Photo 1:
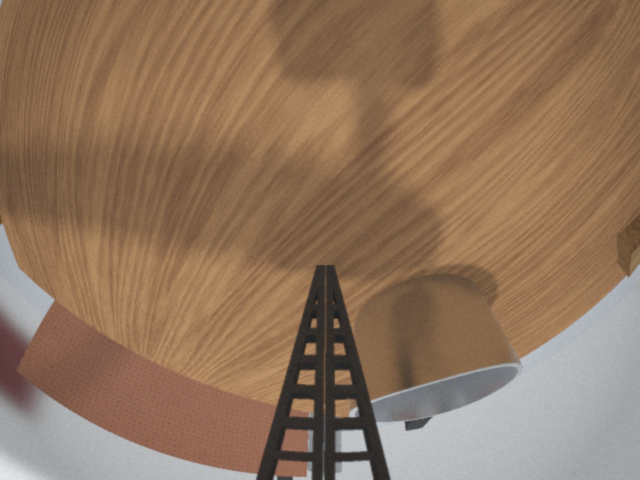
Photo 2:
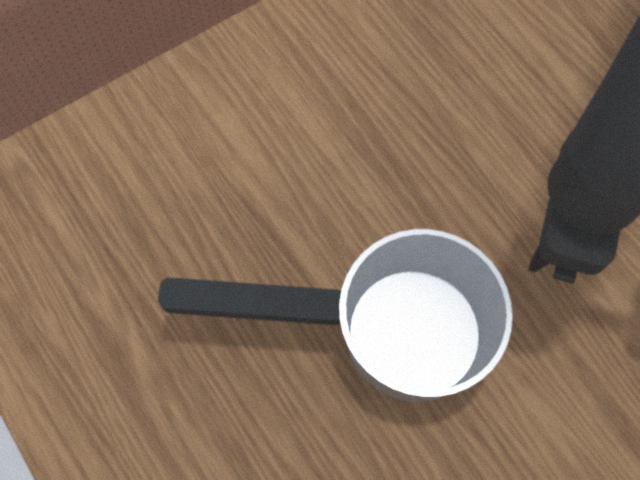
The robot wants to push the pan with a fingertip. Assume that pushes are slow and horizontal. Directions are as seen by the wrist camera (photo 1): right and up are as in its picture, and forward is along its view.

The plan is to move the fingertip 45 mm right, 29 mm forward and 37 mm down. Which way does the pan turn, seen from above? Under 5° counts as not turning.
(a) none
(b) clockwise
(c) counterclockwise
a
